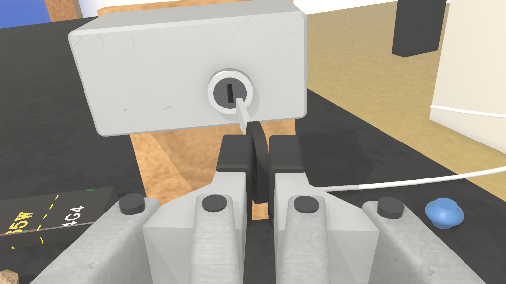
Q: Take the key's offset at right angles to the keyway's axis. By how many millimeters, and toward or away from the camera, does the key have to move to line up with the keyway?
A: 2 mm away from the camera.

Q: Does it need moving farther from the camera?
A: Yes.

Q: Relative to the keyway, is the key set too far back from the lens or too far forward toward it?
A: Too far forward toward the lens, 2 mm.

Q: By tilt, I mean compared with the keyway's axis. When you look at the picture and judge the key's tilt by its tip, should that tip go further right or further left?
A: The tip should go further right.

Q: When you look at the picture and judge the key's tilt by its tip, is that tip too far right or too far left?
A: The tip is too far left.

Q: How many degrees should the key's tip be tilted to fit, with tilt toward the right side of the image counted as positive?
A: 5.4°

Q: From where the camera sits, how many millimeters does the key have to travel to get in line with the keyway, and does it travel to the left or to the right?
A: 3 mm, to the left
